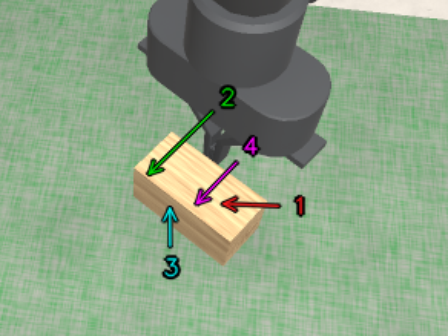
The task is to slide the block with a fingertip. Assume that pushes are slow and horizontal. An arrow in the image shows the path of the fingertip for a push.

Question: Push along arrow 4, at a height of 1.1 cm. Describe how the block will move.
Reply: It slides along with almost no turn.
